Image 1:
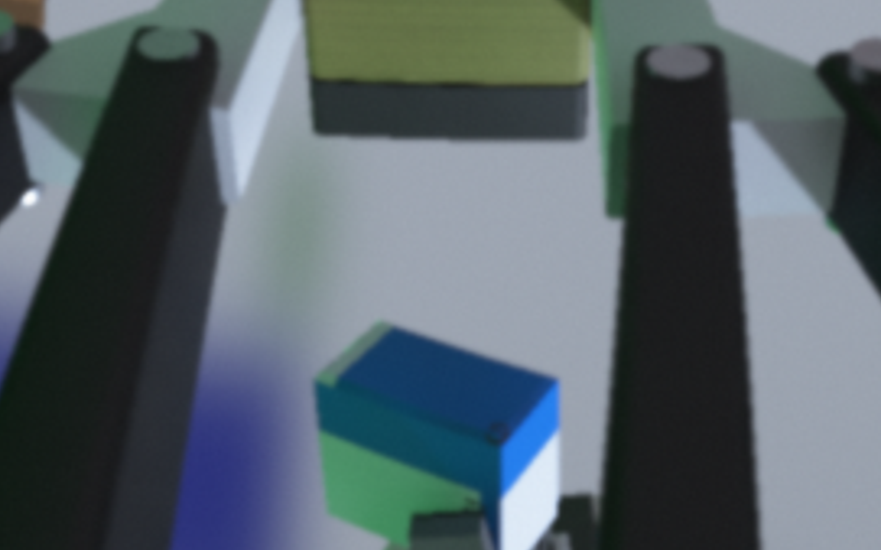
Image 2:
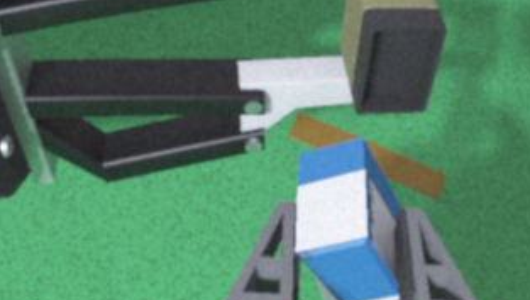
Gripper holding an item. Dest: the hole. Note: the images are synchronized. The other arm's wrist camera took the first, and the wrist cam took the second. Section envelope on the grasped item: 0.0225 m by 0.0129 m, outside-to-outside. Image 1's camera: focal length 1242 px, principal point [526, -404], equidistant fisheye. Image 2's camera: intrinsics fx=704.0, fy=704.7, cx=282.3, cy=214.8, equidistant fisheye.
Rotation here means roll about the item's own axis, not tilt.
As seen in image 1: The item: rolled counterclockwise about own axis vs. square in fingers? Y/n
No

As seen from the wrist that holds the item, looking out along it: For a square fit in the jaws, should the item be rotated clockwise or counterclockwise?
Clockwise

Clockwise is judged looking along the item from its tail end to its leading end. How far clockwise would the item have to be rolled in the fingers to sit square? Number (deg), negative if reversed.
28

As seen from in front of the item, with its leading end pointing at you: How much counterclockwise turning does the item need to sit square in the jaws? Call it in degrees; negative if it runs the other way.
28

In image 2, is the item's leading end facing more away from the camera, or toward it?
Away
